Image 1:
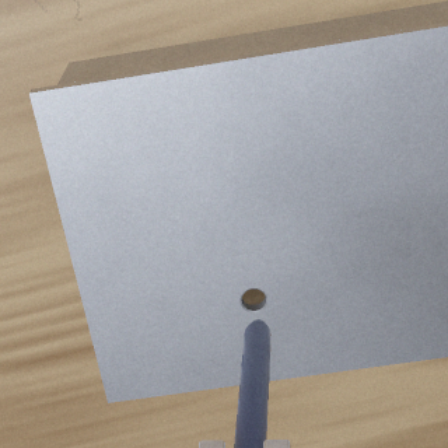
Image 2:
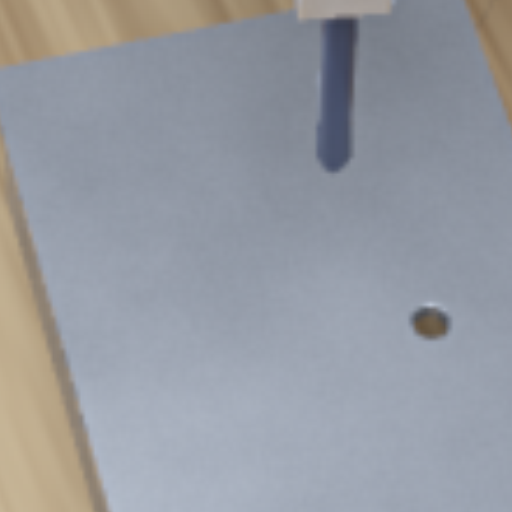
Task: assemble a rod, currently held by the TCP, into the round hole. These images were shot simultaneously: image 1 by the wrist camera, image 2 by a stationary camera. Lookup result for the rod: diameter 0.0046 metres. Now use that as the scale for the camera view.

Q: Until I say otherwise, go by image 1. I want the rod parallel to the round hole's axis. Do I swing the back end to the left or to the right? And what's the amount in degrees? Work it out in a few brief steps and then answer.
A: Tip at x=258, y=326
30 mm back along its center line: x=252, y=417
If it were straight, that would be at x=263, y=421
The difference has a component of 11.4 px to the left
At about 6.72 px/mm, that's 11.4 / 6.72 = 1.7 mm
Its back end leans asin(1.7 / 30) = 3° that way, so its tip points to the right
Final answer: Right, 3 degrees
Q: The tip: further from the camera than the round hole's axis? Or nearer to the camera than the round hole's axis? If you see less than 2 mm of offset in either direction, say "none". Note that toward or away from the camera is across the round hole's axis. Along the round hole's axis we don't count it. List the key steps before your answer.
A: Image 1: tip at x=258, y=326, round hole at x=254, y=300
Image 2: tip at x=333, y=164, round hole at x=431, y=321
Let g be the gap along the axis, d the offset away from image 1's camera, and s the offset to the right in image 1
s ≈ 0.6 mm
In image 1 it looks 4.6 mm out along the axis: 0.45 g + 0.89 d = 4.6
In image 2 it looks -15.5 mm across the axis (right is positive): 0.96 d - 0.29 s = -15.5
Solving: g = 41.8 mm, d = -16.0 mm
Final answer: Nearer
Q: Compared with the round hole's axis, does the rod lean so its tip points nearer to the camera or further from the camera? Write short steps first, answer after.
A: If it were straight, the rod would be seen about 28° from end-on
It's seen about 27° from end-on
Its back end leans 28 - 27 = 1° nearer to the camera, so its tip points further from the camera
Final answer: Further
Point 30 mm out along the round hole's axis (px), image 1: x=257, y=370
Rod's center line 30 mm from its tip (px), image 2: x=339, y=43
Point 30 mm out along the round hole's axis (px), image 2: x=445, y=203
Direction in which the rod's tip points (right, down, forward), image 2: [0.04, 0.54, 0.84]
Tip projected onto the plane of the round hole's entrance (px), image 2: x=319, y=331
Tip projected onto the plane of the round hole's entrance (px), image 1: x=252, y=232
